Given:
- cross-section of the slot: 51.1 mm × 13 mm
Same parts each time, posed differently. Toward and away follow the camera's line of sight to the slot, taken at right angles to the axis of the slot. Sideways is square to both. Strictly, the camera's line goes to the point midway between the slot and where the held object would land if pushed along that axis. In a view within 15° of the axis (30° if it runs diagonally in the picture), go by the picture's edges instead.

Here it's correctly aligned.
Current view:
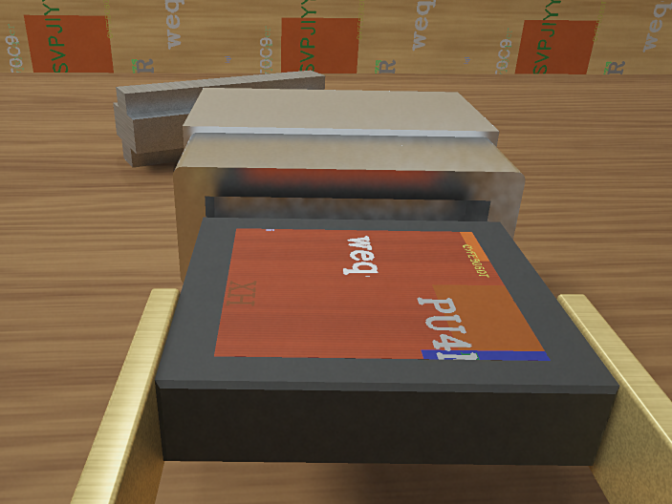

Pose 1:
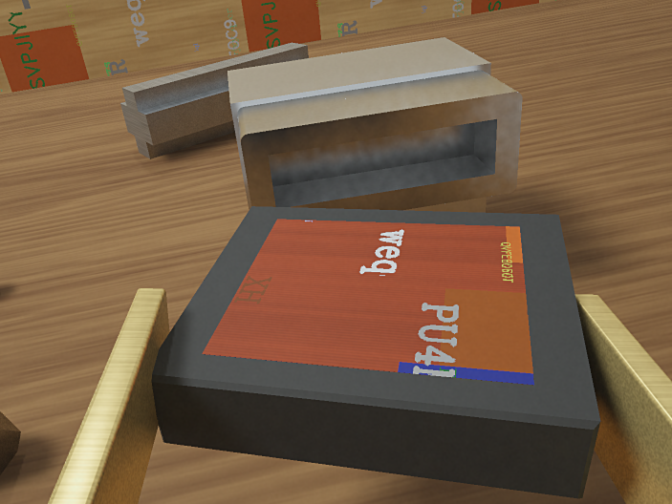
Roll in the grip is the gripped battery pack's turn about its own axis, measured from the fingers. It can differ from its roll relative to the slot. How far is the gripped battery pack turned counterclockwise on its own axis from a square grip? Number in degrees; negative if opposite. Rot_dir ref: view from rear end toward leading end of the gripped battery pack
6.8

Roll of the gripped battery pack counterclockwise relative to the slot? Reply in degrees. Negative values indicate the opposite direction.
-1.8

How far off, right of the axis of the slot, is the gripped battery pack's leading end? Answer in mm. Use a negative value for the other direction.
-6

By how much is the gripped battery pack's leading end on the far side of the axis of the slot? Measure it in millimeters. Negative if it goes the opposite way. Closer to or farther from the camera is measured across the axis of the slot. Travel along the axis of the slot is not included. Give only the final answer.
-5

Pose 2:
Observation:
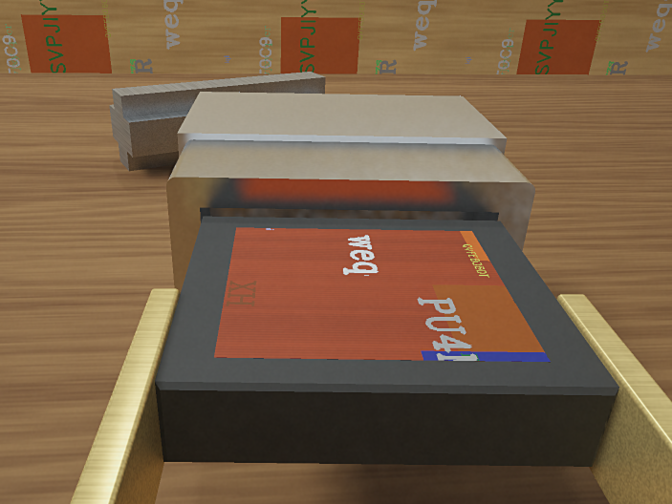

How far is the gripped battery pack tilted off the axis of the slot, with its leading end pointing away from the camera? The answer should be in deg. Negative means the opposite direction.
-0.4

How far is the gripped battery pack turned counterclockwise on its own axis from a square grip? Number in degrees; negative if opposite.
0.0

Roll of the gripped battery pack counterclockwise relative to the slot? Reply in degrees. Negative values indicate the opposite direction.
0.0

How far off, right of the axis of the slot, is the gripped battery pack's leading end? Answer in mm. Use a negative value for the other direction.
0

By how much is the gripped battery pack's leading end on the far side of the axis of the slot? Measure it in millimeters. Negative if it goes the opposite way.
0

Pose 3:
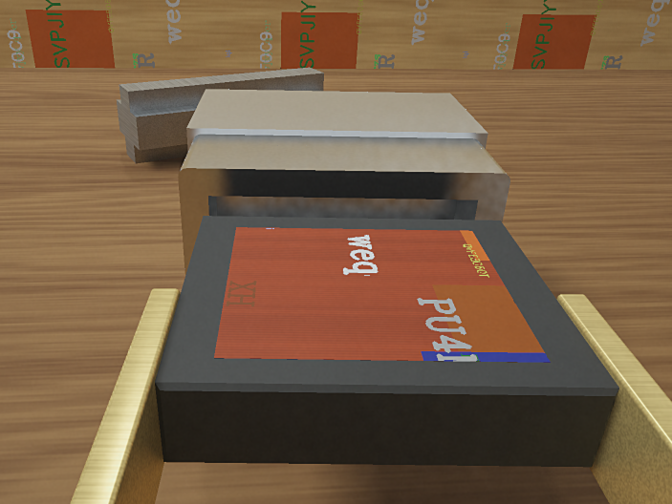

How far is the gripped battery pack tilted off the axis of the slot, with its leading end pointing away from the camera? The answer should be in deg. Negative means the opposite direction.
0.0

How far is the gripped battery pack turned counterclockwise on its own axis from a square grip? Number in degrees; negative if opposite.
0.0

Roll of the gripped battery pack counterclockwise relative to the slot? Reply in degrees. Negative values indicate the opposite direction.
0.0

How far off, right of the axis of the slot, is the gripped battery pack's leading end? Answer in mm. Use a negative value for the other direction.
1

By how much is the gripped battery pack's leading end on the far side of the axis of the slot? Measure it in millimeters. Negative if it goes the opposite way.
-3
